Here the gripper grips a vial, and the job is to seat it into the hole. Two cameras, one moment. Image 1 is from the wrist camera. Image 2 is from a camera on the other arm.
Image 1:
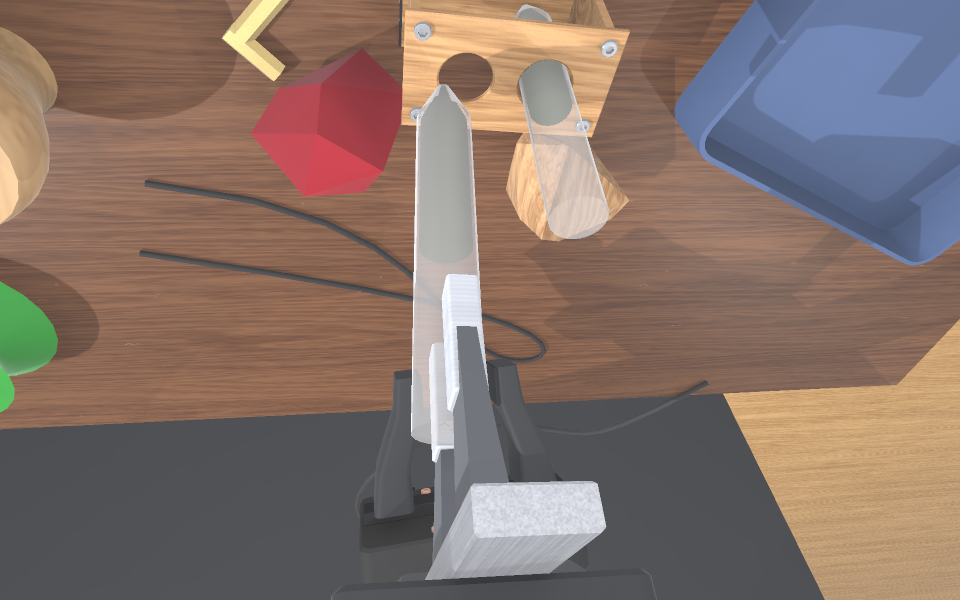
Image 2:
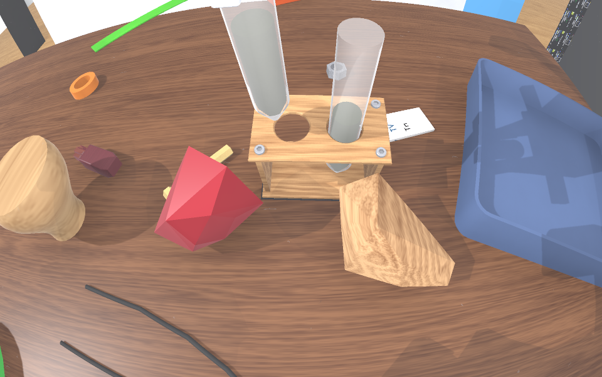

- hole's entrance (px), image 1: x=466, y=79
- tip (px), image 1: x=443, y=89
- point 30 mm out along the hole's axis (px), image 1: x=472, y=136
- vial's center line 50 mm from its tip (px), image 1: x=445, y=208
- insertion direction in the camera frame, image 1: [-0.08, -0.81, 0.58]
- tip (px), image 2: x=275, y=116
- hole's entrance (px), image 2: x=291, y=126
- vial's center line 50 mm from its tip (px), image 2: x=258, y=49
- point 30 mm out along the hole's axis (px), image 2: x=288, y=88
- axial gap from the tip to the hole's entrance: 0.74 cm
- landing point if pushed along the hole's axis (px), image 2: x=276, y=125
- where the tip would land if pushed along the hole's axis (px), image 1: x=442, y=76
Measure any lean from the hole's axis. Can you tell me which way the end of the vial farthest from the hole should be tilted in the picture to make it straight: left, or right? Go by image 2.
Right
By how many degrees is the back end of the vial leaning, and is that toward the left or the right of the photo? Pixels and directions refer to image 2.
2°, toward the left.
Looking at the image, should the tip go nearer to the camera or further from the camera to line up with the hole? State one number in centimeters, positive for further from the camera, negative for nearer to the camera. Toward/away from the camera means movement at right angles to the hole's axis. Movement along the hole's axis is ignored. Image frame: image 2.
-0.18
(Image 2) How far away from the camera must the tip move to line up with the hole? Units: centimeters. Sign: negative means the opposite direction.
-0.18
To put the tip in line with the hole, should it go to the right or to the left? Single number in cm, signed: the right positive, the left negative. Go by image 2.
0.78
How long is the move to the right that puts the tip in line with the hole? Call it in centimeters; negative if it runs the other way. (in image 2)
0.78
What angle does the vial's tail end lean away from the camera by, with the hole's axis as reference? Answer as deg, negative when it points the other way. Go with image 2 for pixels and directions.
-5
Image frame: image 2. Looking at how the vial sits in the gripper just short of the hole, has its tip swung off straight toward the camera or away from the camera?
Its tip has swung 5° away from the camera.
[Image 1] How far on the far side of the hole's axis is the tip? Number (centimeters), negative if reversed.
-0.20
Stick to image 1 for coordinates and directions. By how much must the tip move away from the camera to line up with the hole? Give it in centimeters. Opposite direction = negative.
0.20
